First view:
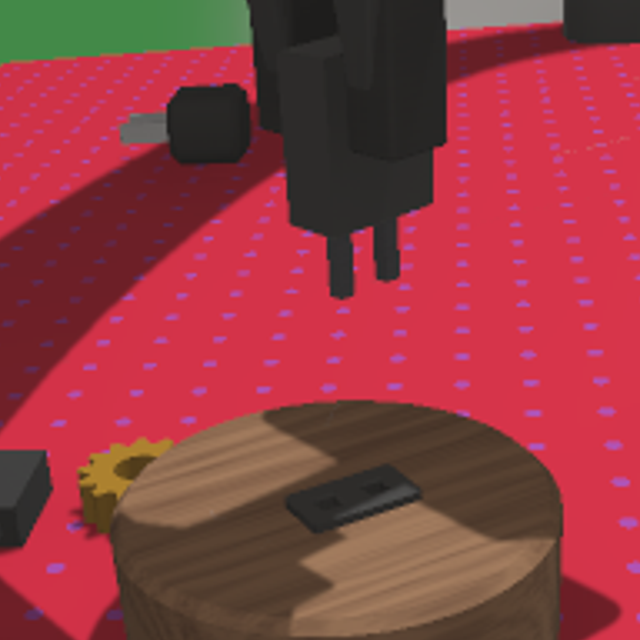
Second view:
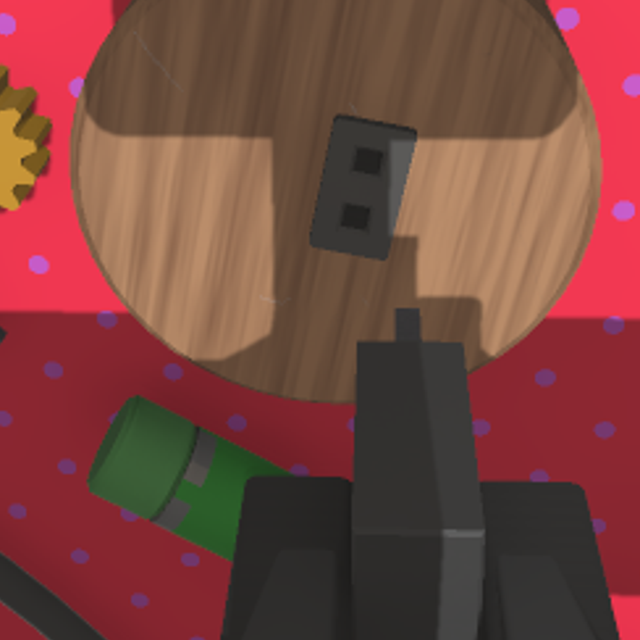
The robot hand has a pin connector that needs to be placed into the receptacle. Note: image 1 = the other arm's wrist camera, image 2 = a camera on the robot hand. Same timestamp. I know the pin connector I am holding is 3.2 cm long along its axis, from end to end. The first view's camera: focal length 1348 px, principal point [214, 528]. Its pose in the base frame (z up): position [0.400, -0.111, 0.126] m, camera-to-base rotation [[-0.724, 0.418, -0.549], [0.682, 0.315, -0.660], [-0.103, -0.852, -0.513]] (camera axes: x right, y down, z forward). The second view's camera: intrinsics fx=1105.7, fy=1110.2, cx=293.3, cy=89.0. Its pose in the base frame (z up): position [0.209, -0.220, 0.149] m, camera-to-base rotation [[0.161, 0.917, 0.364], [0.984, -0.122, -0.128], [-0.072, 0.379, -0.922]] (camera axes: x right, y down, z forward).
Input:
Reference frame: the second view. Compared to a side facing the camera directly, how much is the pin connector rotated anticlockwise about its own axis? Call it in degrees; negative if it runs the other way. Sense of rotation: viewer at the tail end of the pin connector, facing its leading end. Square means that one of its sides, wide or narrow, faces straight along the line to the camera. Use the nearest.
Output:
-2
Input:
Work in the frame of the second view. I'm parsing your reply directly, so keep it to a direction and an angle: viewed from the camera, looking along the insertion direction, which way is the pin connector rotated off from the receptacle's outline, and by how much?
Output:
counterclockwise 12°
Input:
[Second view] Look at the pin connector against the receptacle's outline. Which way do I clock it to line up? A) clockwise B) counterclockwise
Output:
A
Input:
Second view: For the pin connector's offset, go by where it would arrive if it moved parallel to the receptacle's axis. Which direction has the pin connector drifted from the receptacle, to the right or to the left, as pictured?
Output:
It has drifted to the right.
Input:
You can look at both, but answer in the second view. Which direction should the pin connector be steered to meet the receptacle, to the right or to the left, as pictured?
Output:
It should be steered to the left.
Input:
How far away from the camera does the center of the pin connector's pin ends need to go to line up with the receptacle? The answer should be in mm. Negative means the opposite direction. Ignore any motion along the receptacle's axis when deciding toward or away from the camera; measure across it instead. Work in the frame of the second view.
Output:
+0.2
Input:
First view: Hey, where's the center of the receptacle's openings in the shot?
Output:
[352, 493]
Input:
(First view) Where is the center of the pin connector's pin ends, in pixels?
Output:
[365, 286]
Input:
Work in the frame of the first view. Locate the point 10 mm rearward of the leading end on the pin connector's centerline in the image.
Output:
[361, 214]
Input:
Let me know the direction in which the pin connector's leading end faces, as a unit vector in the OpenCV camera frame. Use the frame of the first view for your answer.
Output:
[0.10, 0.85, 0.51]
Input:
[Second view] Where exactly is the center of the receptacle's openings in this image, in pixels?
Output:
[361, 191]
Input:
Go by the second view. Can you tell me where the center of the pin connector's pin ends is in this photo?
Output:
[406, 353]
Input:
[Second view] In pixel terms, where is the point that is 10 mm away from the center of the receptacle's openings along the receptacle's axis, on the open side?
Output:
[360, 231]
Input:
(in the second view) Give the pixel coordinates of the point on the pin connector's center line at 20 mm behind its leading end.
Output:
[412, 503]
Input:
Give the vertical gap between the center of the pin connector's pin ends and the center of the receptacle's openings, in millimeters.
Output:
33.9
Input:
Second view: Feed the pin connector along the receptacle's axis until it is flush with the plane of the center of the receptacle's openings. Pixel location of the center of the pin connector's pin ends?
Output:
[400, 190]
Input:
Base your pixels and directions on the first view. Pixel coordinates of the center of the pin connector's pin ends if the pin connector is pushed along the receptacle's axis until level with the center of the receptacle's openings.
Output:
[375, 504]
